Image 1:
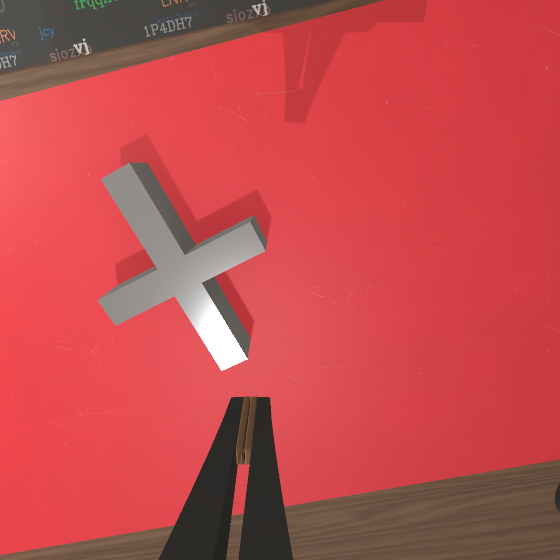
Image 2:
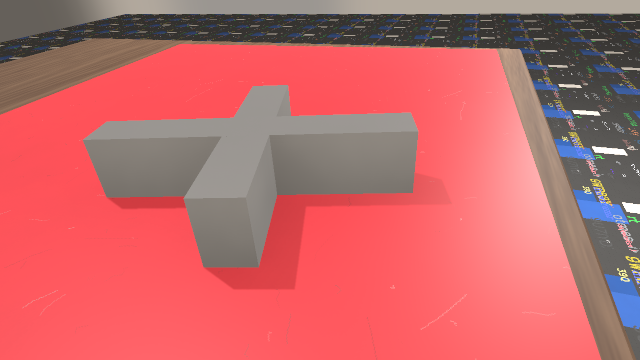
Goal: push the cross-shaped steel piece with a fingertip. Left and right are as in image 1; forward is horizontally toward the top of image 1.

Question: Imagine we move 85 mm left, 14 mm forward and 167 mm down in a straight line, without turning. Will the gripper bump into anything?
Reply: Yes.
